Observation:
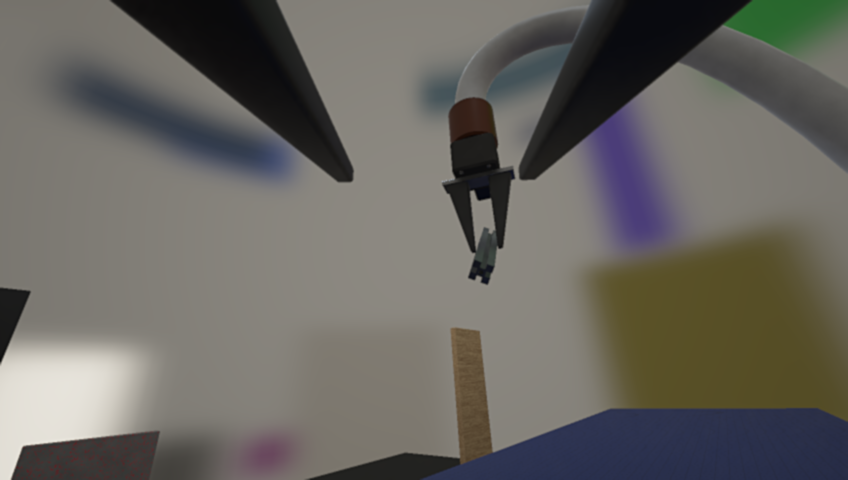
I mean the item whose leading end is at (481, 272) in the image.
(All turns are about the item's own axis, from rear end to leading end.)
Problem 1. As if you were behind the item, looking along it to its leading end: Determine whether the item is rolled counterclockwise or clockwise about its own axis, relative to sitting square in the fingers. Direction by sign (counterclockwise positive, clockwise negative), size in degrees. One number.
30
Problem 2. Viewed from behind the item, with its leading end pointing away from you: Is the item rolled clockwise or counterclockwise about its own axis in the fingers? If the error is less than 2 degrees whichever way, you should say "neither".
counterclockwise
